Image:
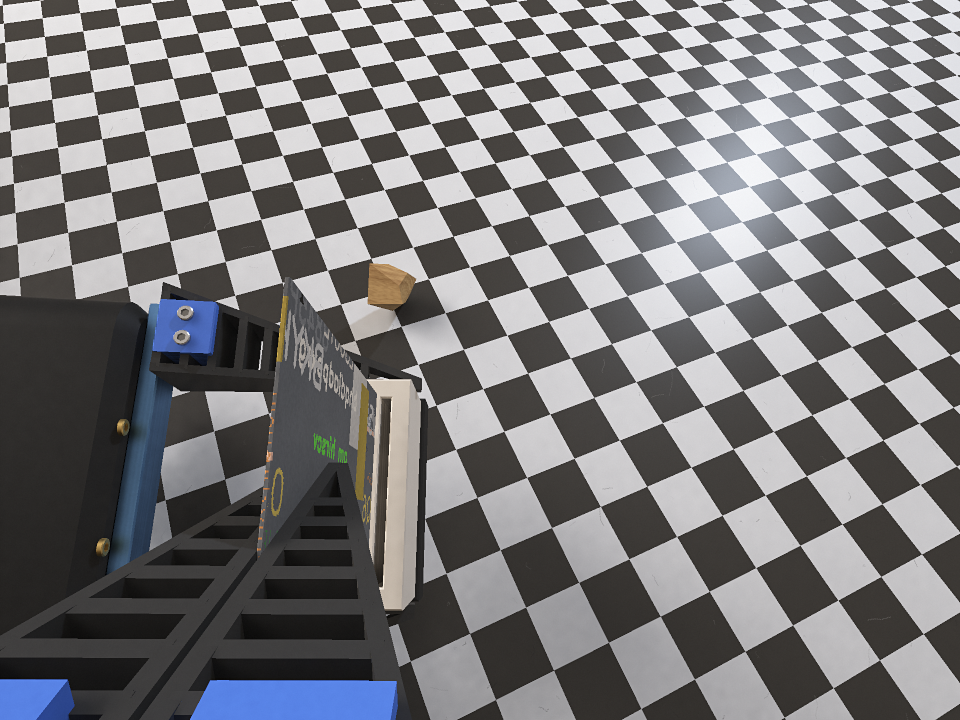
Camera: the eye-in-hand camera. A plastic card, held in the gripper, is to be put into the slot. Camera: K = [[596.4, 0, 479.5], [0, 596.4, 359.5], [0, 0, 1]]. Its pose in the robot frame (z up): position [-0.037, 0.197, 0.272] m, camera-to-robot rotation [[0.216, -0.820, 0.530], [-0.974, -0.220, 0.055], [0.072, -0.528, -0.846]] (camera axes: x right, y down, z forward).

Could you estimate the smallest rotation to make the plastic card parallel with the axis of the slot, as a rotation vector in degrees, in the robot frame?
[0, 0, 0]
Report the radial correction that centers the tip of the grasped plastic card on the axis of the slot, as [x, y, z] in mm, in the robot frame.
[0.0, -1.9, 0.0]
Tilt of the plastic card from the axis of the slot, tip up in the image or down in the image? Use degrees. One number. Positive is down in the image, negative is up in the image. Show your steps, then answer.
Tip at (370,485)
50 mm back along its center line: (328,468)
If it were straight, that would be at (329,468)
The difference has a component of 0.9 px up in the image
At about 4.89 px/mm, that's 0.9 / 4.89 = 0.2 mm
Its rear end leans asin(0.2 / 50) = 0° that way
Final answer: 0
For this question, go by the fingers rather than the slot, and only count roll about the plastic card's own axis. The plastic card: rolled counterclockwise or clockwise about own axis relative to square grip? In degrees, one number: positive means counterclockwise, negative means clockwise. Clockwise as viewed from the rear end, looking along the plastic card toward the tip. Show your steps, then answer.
Across its tip, its midline runs from (365,580) to (375,398)
Square in the fingers, that would run from (365,580) to (375,398)
So it's rolled about 0°
Final answer: 0
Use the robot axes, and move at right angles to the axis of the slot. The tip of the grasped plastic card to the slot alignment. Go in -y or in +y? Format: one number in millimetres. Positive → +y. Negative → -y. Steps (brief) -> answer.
Move right ≈ 1.8 mm, along [0.22, -0.97, 0.07]
Move down in the image ≈ 0.4 mm, along [-0.93, -0.23, -0.28]
y: 1.8 × -0.97 + 0.4 × -0.23 = -1.8 mm
Final answer: -1.8
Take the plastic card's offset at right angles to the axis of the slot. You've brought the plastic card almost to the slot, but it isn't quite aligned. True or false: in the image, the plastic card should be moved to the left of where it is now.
False
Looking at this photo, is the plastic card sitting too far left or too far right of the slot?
It's sitting too far left.
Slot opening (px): (381,488)
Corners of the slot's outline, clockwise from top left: (381,397), (391,398), (382,587), (371,587)
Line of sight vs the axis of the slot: 9°
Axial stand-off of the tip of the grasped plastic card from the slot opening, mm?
Unclear from nearly end-on: about 0 to 19 mm. A look from the side would settle it.
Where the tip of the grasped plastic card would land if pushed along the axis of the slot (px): (375,487)
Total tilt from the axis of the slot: 0°
